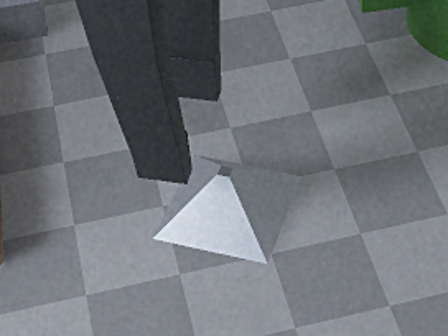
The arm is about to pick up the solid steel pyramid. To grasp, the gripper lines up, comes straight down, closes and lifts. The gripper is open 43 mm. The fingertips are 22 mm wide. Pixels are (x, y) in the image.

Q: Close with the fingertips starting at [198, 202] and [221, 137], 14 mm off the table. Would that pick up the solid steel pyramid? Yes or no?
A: No
